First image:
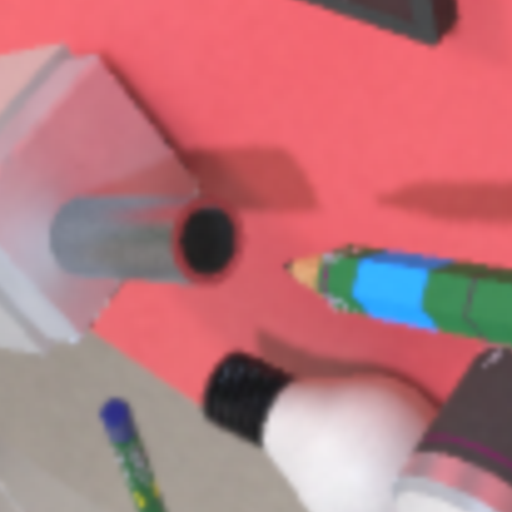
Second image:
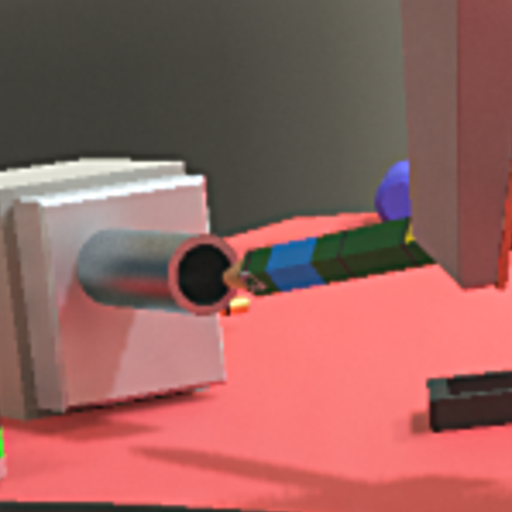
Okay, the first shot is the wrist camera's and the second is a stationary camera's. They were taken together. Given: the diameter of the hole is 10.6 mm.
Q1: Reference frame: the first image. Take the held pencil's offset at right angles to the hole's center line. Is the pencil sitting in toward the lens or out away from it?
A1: out
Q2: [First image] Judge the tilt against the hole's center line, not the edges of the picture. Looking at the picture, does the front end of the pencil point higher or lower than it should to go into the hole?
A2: higher
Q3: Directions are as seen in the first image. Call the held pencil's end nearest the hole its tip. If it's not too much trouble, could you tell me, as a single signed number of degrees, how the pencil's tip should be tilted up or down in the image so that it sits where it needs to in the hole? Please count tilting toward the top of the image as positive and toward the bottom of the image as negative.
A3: -3°
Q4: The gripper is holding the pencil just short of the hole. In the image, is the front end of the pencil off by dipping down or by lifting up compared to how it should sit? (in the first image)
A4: up
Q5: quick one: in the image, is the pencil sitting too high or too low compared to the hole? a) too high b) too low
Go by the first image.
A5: b
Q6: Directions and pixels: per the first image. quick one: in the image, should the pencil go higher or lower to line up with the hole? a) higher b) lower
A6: a
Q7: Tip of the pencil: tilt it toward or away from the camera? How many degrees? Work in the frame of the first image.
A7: Toward, 7°
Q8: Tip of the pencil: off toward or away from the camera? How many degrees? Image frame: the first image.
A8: Away, 7°
